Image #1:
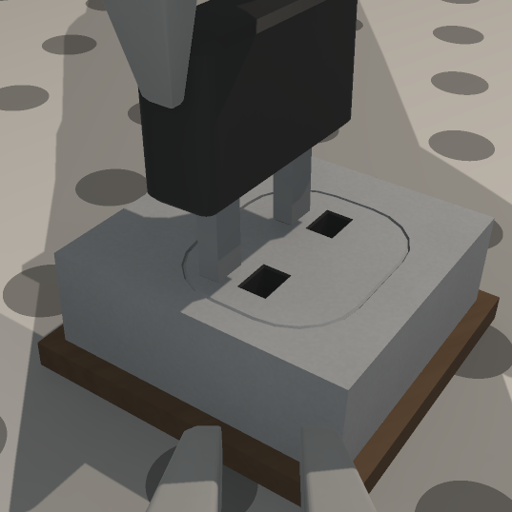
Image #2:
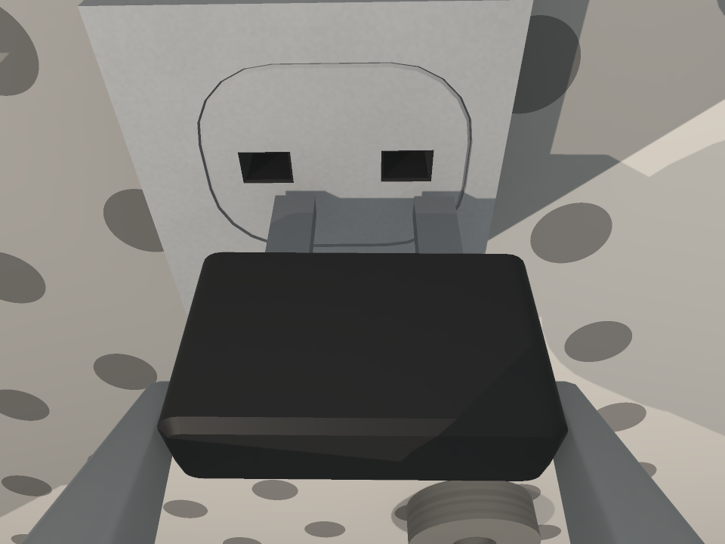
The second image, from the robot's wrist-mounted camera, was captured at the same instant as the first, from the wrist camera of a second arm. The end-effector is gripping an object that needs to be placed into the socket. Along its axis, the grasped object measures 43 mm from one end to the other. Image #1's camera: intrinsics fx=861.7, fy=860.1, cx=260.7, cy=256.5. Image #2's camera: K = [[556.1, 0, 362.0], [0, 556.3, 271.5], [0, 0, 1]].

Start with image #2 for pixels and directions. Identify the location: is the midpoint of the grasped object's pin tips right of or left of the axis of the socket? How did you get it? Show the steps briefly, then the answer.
Tip at (364, 203), socket at (336, 167)
Gap along the axis ≈ 1.7 mm
Pushed straight in, it lands at (364, 197)
Its miss has a component of 28.8 px right
Scale that way ≈ 6.25 px/mm
Offset = 28.8 / 6.25 = 4.6 mm
=> Right
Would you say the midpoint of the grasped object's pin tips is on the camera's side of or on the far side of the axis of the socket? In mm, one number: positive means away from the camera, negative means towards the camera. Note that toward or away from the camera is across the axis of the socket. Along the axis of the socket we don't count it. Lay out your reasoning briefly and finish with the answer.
Image #2: tip at (364, 203), socket at (336, 167)
Image #1: tip at (257, 243), socket at (298, 251)
Let g be the gap along the axis, d the offset away from image #2's camera, and s the offset to the right in image #2
s ≈ 4.6 mm
In image #2 it looks 5.5 mm out along the axis: 0.55 g + 0.83 d - 0.04 s = 5.5
In image #1 it looks 0.9 mm out along the axis: 0.82 g + 0.3 d - 0.48 s = 0.9
Solving: g = 1.7 mm, d = 5.7 mm
=> 5.7
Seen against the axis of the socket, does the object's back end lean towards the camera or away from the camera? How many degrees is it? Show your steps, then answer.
Tip at (364, 203)
30 mm back along its center line: (363, 359)
If it were straight, that would be at (365, 352)
The difference has a component of 7.5 px away from the camera
At about 4.95 px/mm, that's 7.5 / 4.95 = 1.5 mm
Its back end leans asin(1.5 / 30) = 3° that way, so its tip points towards the camera
=> 3° away
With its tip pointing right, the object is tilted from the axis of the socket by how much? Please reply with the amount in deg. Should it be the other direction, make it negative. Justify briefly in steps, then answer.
Tip at (364, 203)
30 mm back along its center line: (363, 359)
If it were straight, that would be at (365, 352)
The difference has a component of 1.7 px left
At about 8.07 px/mm, that's 1.7 / 8.07 = 0.2 mm
Its back end leans asin(0.2 / 30) = 0° that way
=> 0
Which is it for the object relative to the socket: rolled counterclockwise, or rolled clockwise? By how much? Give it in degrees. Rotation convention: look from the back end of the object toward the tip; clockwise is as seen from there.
1° clockwise
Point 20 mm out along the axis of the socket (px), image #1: (305, 151)
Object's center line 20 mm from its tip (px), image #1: (256, 139)
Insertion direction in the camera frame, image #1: [-0.03, 0.82, 0.58]
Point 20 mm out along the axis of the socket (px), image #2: (331, 253)
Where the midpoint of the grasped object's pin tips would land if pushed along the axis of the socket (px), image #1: (257, 251)
